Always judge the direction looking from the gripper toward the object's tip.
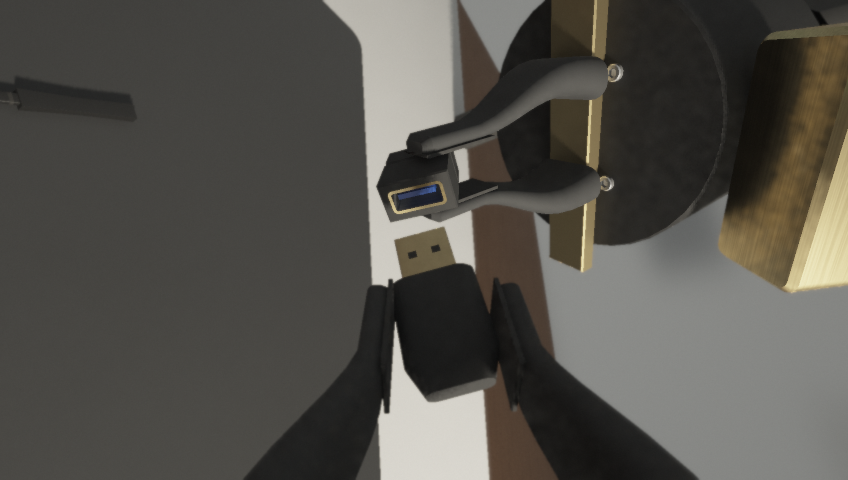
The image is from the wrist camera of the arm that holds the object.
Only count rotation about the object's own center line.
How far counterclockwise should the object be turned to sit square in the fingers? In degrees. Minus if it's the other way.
-10
